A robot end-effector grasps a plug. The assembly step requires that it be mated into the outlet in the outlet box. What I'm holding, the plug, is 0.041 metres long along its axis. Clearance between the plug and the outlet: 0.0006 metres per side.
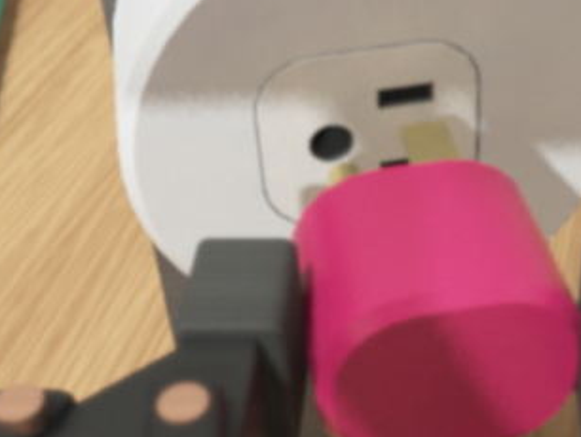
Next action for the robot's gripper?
It's lined up and straight, so guide it straight in.

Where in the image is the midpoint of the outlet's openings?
(371, 137)

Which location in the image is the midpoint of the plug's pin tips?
(385, 168)

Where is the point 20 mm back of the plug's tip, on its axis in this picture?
(416, 260)

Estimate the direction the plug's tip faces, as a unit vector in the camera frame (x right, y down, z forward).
[-0.23, -0.57, 0.79]

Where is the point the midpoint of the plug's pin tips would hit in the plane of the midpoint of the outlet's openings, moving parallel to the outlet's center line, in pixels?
(374, 136)

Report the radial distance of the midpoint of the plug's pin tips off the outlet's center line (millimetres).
0 mm
